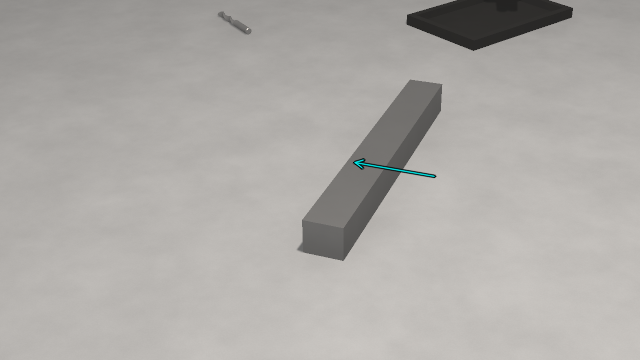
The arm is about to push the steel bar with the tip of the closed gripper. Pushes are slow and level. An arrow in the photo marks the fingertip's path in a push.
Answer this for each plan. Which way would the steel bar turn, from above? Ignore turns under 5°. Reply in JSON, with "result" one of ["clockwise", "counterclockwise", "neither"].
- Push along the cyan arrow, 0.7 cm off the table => {"result": "clockwise"}
